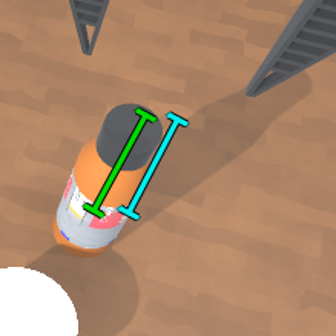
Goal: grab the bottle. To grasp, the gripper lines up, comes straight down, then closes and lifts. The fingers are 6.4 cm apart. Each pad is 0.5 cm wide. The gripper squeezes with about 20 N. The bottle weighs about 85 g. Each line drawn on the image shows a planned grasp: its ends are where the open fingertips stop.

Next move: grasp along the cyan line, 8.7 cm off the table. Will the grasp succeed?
No
